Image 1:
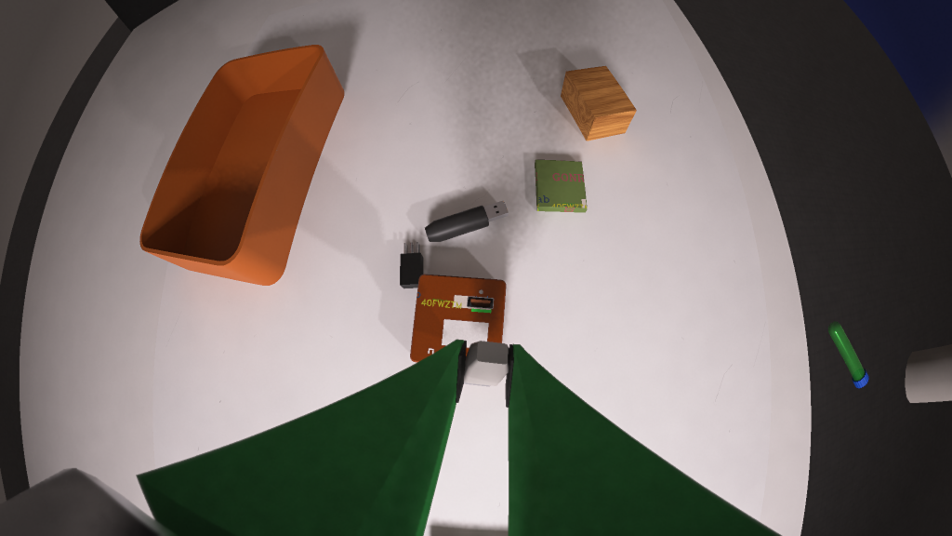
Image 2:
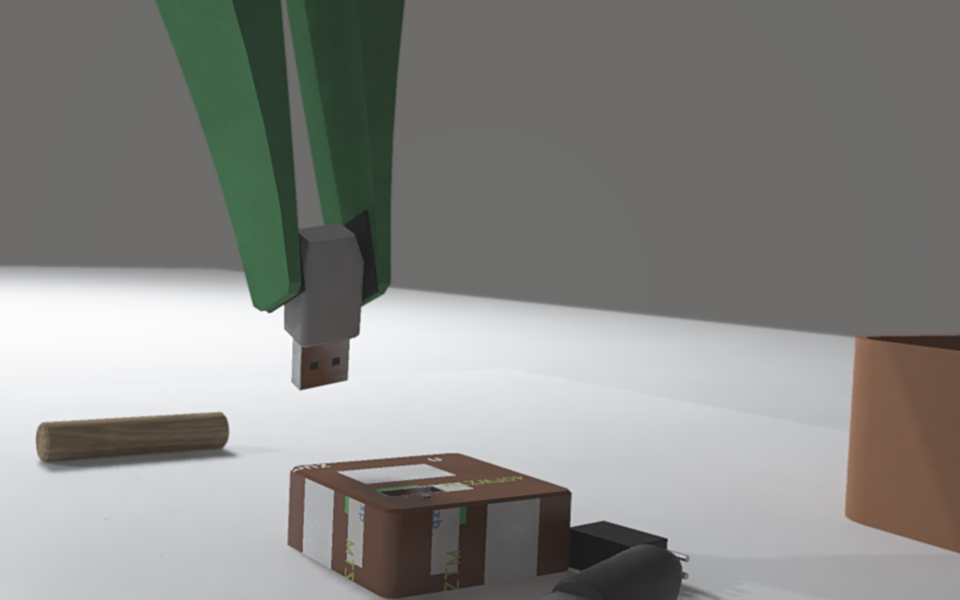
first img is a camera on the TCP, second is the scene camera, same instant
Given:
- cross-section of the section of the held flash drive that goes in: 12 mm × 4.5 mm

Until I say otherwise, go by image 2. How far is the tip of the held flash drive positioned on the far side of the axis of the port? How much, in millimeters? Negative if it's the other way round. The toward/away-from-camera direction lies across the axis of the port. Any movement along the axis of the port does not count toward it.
31.5
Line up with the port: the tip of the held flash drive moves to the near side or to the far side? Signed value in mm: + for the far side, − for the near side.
-31.5
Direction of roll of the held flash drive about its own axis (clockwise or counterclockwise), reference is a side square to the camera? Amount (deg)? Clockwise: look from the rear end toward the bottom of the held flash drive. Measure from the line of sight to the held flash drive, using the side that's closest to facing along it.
Counterclockwise, 27°
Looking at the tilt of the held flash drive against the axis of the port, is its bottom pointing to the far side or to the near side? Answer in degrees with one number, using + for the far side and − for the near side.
21
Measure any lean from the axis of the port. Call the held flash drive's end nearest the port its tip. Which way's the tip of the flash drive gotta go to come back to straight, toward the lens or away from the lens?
Toward
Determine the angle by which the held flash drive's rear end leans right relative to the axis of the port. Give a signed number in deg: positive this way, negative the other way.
1
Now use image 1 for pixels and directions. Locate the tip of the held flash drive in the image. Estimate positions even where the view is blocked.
[476, 380]
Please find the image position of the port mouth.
[480, 302]
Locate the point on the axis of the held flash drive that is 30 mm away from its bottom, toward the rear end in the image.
[489, 357]
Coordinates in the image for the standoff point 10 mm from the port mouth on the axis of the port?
[479, 298]
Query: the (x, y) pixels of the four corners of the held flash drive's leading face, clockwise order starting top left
[463, 374], [490, 377], [490, 386], [462, 383]
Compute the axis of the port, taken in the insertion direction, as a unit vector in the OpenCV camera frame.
[0.04, 0.27, 0.96]
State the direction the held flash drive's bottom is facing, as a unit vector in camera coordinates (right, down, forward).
[-0.15, 0.55, 0.82]
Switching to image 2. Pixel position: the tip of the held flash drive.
[319, 382]
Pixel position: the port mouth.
[411, 491]
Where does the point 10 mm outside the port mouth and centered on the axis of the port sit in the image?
[413, 441]
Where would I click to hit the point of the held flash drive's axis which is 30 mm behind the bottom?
[324, 257]
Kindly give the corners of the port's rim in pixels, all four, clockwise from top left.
[377, 491], [431, 486], [444, 491], [390, 497]
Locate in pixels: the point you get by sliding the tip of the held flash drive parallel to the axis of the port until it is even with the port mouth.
[317, 457]
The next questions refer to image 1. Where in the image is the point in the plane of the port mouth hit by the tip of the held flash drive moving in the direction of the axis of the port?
[478, 379]
